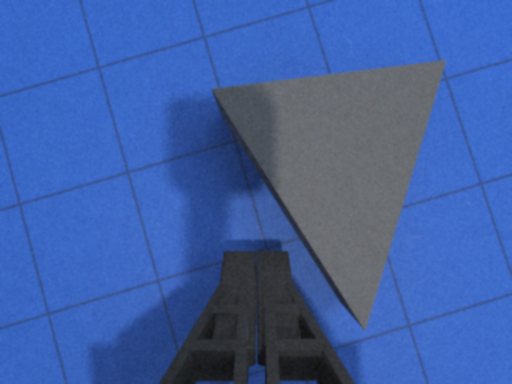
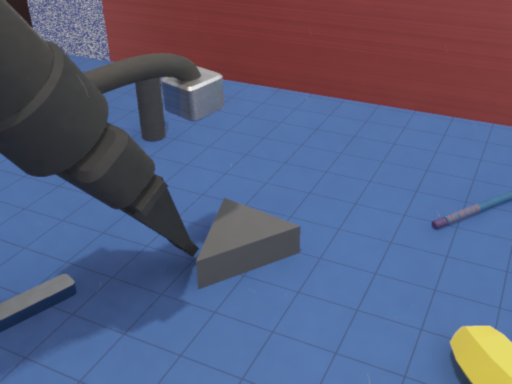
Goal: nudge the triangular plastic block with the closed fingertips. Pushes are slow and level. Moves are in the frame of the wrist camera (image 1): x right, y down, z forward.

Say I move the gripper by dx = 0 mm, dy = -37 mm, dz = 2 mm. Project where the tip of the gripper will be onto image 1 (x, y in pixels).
(255, 146)

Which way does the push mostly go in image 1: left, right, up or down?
up

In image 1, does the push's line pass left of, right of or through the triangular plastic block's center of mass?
Left of it

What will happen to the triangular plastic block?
It slides, and turns clockwise by about 15° (seen from above).

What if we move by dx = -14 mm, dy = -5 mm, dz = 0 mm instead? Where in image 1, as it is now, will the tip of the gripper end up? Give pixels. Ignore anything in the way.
(213, 243)

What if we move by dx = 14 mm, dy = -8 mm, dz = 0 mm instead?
(297, 235)

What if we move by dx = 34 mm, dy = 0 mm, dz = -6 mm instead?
(366, 263)

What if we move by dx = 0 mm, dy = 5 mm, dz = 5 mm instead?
(256, 269)
